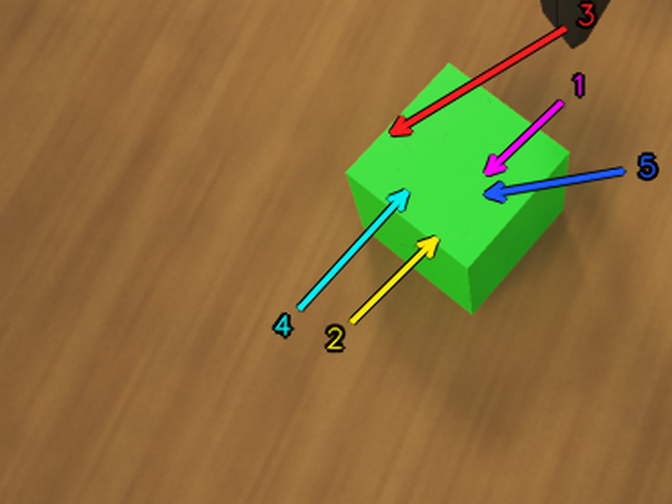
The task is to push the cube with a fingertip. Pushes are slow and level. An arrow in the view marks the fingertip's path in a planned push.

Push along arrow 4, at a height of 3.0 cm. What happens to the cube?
It slides, and turns clockwise by about 15° (seen from above).
